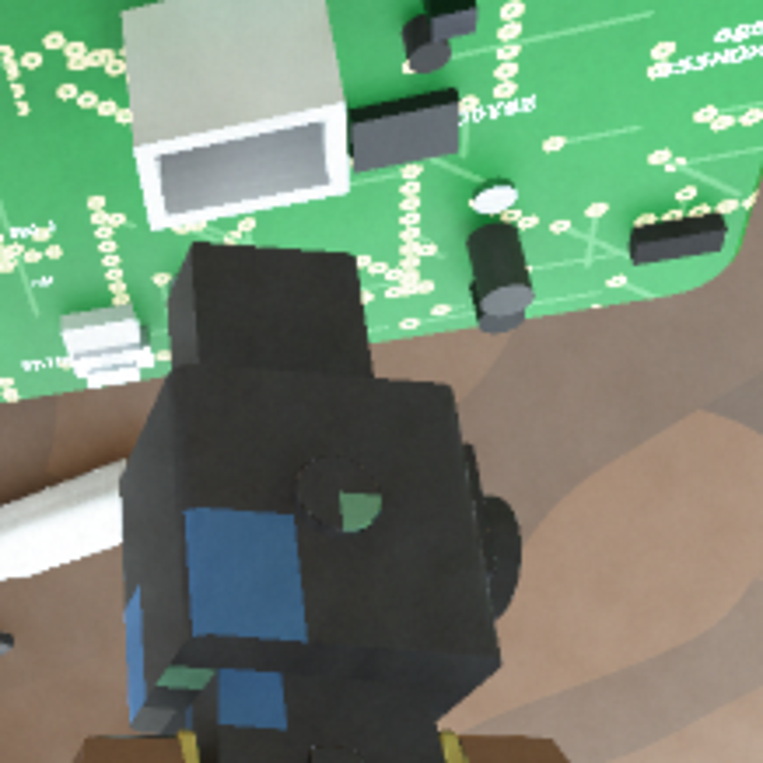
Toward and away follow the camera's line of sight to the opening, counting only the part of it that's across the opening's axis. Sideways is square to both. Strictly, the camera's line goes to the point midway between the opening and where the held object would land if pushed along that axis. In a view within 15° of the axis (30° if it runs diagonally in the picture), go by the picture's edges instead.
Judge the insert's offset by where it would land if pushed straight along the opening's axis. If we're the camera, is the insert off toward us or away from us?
toward us
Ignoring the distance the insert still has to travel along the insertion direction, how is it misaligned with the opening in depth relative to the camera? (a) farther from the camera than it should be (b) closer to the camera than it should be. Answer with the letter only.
b
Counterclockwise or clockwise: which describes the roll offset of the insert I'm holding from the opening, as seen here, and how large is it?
Clockwise, 22°.
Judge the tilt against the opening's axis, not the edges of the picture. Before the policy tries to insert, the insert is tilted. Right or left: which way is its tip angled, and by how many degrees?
Right, 2 degrees
